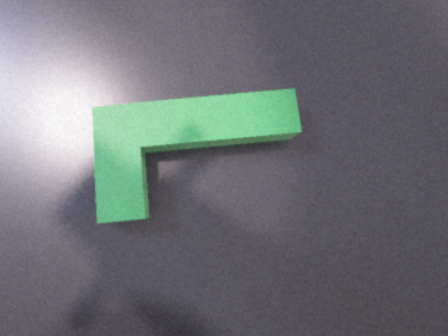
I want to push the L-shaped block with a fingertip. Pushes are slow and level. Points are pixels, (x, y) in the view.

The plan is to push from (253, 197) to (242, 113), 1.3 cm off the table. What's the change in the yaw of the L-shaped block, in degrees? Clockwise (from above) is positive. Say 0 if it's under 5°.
-19
